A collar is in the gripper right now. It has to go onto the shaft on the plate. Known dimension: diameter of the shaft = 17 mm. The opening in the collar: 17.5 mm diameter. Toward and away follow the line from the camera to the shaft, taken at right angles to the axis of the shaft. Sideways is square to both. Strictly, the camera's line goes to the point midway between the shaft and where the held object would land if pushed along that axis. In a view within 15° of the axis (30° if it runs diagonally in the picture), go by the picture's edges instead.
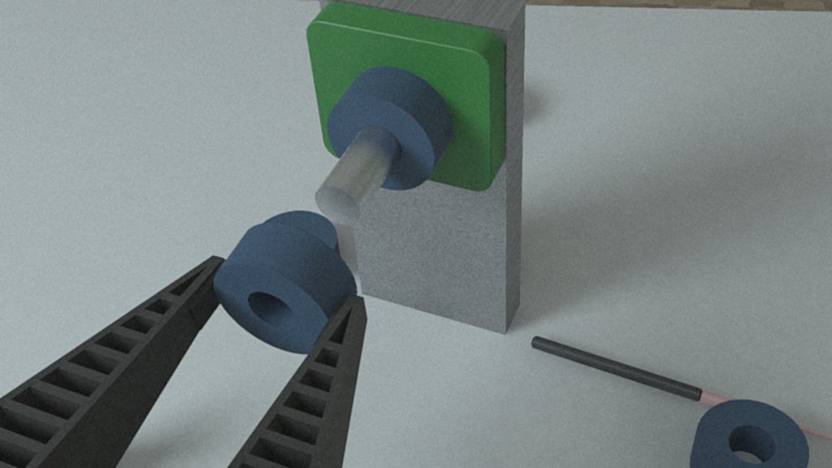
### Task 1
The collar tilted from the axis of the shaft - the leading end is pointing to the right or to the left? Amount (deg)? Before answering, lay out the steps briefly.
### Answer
Leading end at (299,268)
10 mm back along its center line: (285,291)
If it were straight, that would be at (284,290)
The difference has a component of 0.6 px to the right
At about 3.12 px/mm, that's 0.6 / 3.12 = 0.2 mm
Its rear end leans asin(0.2 / 10) = 1° that way, so its leading end points to the left
So: 1° left
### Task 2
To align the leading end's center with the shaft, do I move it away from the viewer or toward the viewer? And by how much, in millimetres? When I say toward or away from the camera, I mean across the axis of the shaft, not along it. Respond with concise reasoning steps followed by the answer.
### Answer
Leading end at (299,268), shaft at (337,205)
Gap along the axis ≈ 23.8 mm
Pushed straight on, it lands at (332,221)
Its miss has a component of 16.2 px away from the viewer
Scale that way ≈ 1.82 px/mm
Offset = 16.2 / 1.82 = 8.9 mm
So: 8.9 mm toward
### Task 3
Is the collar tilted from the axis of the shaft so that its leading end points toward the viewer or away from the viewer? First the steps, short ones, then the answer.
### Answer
If it were straight, the collar would be seen about 56° from end-on
It's seen about 58° from end-on
Its rear end leans 58 - 56 = 2° away from the viewer, so its leading end points toward the viewer
So: Toward
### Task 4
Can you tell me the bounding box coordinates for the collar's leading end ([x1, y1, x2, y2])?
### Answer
[243, 222, 357, 312]
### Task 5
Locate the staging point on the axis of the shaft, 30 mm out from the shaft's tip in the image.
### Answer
(295,266)
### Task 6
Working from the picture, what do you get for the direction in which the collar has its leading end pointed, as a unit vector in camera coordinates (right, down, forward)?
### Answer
[0.39, -0.69, 0.61]
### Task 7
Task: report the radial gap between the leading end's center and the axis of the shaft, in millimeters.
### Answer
9.1
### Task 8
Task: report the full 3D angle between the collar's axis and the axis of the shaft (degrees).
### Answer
3
